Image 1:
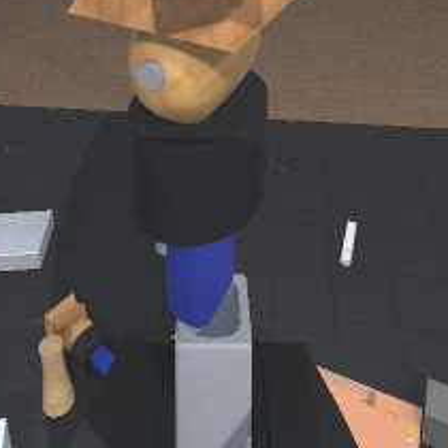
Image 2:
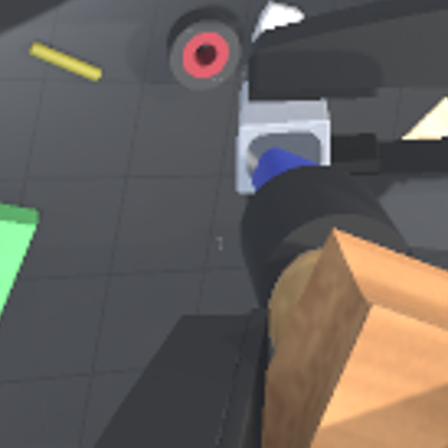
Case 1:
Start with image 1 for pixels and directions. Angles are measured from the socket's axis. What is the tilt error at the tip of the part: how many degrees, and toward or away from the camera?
11° away from the camera
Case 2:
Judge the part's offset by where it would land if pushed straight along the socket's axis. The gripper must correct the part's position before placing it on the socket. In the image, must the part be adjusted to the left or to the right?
To the right
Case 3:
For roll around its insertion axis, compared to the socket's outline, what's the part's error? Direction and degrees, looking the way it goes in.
Clockwise 28°
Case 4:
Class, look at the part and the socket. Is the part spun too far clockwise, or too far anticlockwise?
clockwise
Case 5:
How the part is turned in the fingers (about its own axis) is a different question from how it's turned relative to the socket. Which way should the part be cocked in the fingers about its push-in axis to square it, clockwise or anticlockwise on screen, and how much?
anticlockwise, 29°
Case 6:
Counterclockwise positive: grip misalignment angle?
-29°
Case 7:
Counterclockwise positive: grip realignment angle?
+29°
